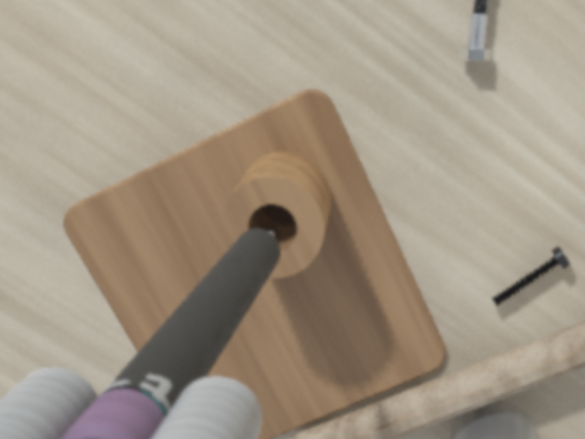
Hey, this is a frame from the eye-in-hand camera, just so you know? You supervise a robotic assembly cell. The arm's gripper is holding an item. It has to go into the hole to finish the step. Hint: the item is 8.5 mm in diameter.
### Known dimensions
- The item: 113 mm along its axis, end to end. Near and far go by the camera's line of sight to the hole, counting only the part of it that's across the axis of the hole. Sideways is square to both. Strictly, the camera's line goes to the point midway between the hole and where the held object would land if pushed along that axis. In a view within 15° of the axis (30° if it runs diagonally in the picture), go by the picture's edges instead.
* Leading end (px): [271, 232]
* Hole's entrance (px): [272, 228]
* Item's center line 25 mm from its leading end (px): [250, 260]
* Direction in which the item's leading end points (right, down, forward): [0.07, -0.38, 0.92]
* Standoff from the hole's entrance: 0.0139 m
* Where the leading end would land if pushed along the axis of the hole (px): [278, 216]
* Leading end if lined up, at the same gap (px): [265, 245]

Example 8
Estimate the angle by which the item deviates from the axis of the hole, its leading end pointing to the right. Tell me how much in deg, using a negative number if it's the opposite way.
3

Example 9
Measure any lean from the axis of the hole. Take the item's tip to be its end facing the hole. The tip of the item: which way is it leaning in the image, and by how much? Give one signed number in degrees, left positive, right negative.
-3°

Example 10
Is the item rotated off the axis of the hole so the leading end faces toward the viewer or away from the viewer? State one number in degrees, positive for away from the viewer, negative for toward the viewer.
2

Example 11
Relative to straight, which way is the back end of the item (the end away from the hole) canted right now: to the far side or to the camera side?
Camera side

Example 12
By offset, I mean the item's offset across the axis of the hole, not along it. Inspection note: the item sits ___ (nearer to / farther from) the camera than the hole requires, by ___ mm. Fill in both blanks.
Nearer to, 3.0 mm

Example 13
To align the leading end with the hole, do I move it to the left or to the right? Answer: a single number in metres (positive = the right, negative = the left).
-0.0002
